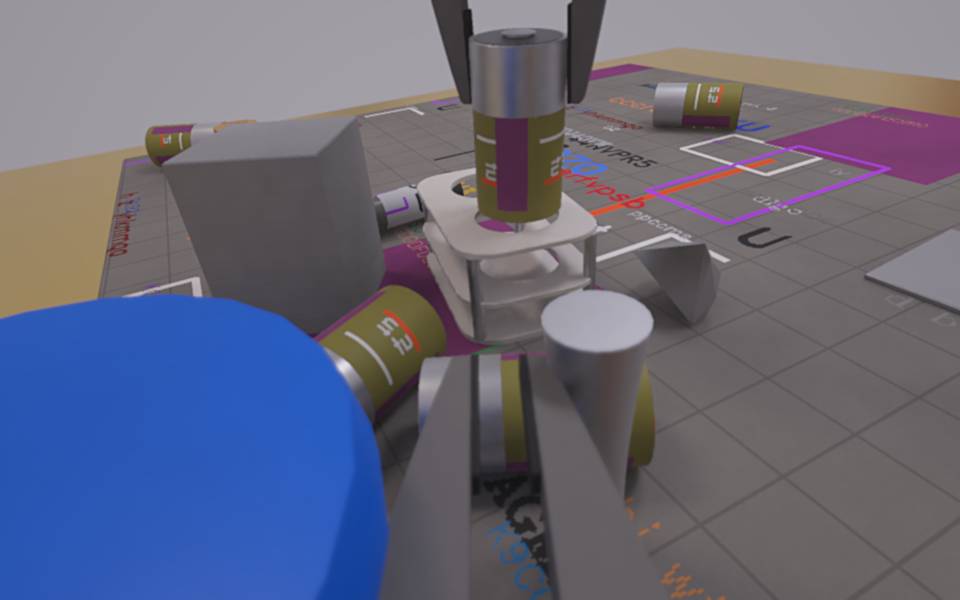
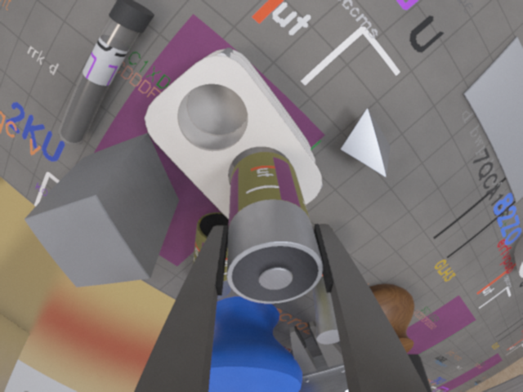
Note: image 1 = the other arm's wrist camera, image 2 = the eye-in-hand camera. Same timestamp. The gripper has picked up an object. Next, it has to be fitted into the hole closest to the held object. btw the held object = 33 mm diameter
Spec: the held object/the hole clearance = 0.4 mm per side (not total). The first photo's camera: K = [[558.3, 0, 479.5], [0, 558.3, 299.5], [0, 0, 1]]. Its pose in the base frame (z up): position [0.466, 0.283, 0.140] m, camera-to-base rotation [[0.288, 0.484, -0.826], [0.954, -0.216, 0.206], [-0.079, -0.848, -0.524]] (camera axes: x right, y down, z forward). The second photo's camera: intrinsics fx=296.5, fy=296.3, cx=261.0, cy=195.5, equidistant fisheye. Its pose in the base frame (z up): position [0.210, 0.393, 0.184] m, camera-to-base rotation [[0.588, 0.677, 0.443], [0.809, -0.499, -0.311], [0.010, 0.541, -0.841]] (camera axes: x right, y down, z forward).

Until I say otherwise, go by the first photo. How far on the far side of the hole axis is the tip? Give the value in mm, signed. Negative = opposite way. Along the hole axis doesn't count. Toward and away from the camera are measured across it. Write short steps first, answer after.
The first photo: tip at (519, 204), hole at (516, 214)
The second photo: tip at (263, 180), hole at (261, 176)
Let g be the gap along the axis, d the offset away from the first photo's camera, and s the offset to the right in the first photo
s ≈ 1.2 mm
In the first photo it looks 3.8 mm out along the axis: 0.92 g + 0.39 d = 3.8
In the second photo it looks 2.2 mm out along the axis: 0.49 g - 0.84 d - 0.24 s = 2.2
Solving: g = 4.3 mm, d = -0.4 mm
Answer: -0.4
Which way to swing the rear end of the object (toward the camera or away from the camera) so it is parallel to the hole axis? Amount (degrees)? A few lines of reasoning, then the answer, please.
If it were straight, the object would be seen about 68° from end-on
It's seen about 65° from end-on
Its rear end leans 68 - 65 = 3° toward the camera, so its tip points away from the camera
Answer: Away, 3°
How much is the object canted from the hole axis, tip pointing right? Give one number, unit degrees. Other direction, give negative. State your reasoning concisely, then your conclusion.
Tip at (519, 204)
50 mm back along its center line: (518, 70)
If it were straight, that would be at (513, 69)
The difference has a component of 5.2 px right
At about 2.91 px/mm, that's 5.2 / 2.91 = 1.8 mm
Its rear end leans asin(1.8 / 50) = 2° that way, so its tip points left
Answer: -2
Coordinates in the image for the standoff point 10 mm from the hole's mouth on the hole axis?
(515, 190)
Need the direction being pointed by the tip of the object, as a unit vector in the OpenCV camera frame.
[0.05, 0.82, 0.57]
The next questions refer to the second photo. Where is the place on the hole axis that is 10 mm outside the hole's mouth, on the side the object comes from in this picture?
(261, 186)
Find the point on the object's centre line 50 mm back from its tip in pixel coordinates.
(272, 253)
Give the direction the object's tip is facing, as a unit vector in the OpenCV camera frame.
[-0.06, -0.57, 0.82]
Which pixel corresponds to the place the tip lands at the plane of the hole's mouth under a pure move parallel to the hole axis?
(263, 176)
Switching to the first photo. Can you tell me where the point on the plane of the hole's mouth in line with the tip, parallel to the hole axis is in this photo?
(519, 214)
